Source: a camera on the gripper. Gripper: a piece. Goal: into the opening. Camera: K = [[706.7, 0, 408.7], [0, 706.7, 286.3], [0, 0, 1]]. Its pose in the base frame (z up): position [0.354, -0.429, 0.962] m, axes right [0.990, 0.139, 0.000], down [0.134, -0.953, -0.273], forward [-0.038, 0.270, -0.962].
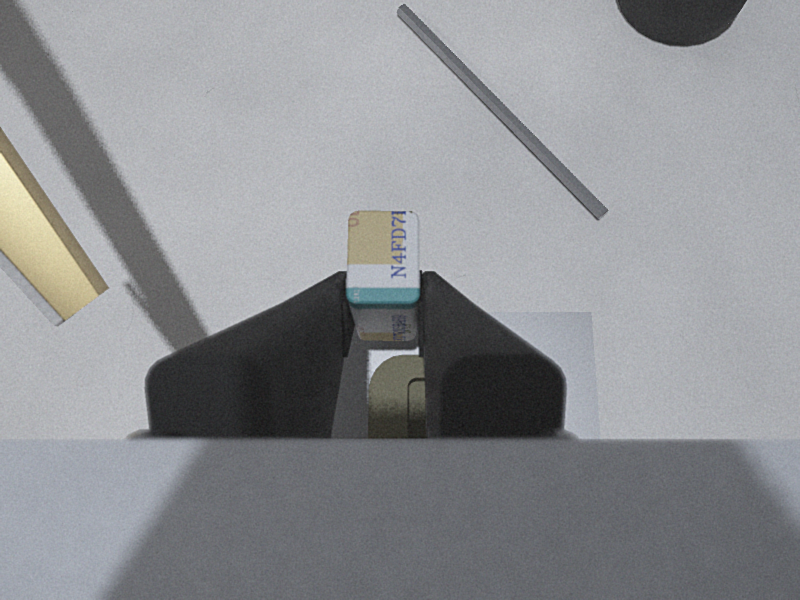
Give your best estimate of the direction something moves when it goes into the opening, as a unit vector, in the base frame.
[0.00, 0.00, -1.00]

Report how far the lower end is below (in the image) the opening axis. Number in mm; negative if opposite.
-24.5

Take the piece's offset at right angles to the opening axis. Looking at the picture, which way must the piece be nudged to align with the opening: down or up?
Down

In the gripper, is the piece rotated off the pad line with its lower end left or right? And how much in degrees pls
left, 0.5°

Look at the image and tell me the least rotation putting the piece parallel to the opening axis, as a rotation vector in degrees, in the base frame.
[0, 0, 0]

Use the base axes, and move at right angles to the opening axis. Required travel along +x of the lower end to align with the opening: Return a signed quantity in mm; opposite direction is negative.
+14.7

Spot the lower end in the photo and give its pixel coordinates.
(387, 302)

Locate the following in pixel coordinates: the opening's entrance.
(438, 418)

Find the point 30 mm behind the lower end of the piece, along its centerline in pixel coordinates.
(383, 261)

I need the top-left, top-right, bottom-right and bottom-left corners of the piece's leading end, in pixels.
(359, 265), (416, 265), (416, 341), (357, 341)

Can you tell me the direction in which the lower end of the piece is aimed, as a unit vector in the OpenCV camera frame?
[-0.01, 0.27, 0.96]

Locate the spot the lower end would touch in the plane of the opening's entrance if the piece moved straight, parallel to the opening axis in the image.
(388, 312)

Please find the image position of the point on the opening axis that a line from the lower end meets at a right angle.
(439, 413)

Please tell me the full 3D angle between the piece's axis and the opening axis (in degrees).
0.5°
